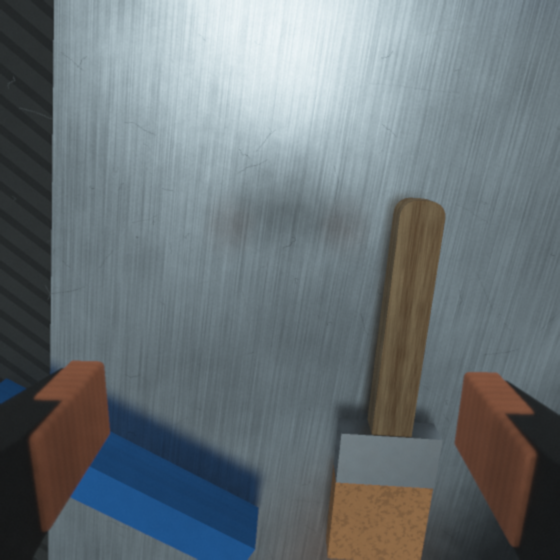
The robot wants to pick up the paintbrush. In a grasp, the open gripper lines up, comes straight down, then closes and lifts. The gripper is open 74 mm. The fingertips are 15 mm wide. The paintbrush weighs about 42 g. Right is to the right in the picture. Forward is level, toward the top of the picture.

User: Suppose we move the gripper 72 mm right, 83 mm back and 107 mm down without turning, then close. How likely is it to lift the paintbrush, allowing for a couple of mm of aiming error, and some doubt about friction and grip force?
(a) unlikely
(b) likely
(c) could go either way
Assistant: a

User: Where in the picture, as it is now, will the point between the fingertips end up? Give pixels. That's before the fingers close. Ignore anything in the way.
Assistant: (436, 443)

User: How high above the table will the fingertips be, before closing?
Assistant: 3 mm

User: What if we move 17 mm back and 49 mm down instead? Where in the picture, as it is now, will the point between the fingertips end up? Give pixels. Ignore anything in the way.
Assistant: (284, 371)

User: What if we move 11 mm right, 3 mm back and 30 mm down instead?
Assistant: (322, 356)

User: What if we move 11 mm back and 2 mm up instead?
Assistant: (282, 454)
